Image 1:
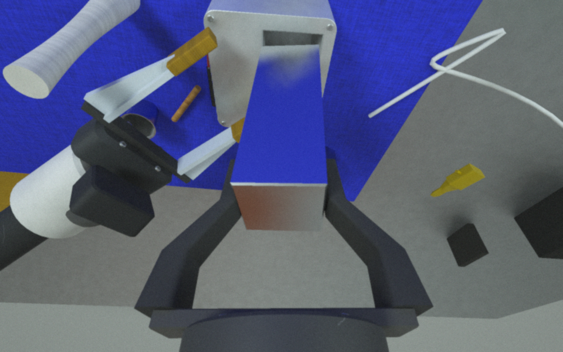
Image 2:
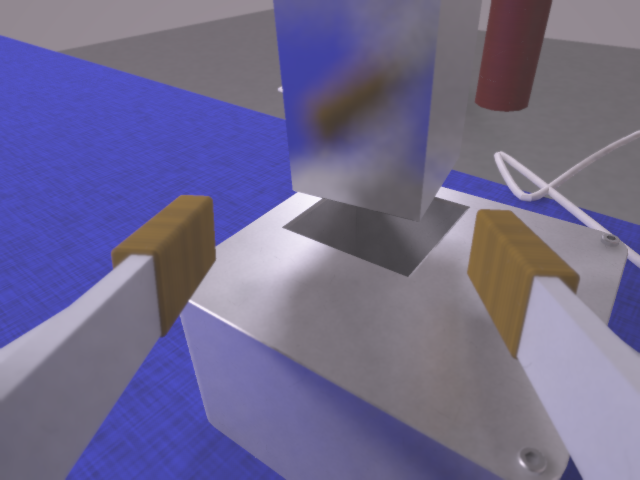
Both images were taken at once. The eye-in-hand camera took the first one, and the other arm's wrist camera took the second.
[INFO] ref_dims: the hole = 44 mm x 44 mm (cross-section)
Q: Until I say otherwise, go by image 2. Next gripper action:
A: Tilt the held piece's rear end 3 degrees away from the camera, pivoting on its tip. Turn it 7 degrees clockwise, as seen from its rear end. Then guide it straight in.

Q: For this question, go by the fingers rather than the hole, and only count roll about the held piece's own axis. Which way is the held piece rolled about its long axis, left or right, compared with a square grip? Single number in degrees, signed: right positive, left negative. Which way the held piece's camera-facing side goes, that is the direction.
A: +3

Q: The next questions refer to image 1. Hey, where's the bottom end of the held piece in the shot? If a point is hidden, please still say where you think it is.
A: [290, 71]

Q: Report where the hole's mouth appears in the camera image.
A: [290, 62]

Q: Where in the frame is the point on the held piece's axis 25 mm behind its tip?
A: [289, 90]

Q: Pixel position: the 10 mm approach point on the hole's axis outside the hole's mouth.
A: [290, 68]

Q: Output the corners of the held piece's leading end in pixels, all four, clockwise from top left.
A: [263, 46], [317, 45], [315, 93], [268, 93]

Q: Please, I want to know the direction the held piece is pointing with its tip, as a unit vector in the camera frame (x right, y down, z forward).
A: [0.06, -0.77, 0.64]

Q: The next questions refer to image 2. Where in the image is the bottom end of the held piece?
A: [379, 174]

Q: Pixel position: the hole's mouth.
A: [378, 216]

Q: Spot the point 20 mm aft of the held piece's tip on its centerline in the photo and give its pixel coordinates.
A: [380, 114]

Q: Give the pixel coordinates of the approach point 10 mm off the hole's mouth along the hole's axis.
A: [379, 190]

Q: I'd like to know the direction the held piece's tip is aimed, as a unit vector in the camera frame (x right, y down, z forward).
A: [0.05, 0.79, 0.61]

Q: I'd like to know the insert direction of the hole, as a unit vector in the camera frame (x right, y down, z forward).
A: [0.02, 0.82, 0.57]

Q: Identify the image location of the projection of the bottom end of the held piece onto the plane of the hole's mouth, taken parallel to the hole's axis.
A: [376, 216]

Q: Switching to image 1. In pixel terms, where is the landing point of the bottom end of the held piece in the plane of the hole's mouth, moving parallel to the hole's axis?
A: [290, 61]

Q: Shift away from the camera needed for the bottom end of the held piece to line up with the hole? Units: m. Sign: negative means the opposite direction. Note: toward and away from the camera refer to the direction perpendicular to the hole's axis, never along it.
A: +0.0006

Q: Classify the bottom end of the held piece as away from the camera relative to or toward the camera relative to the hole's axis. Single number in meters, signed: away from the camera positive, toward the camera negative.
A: -0.0006
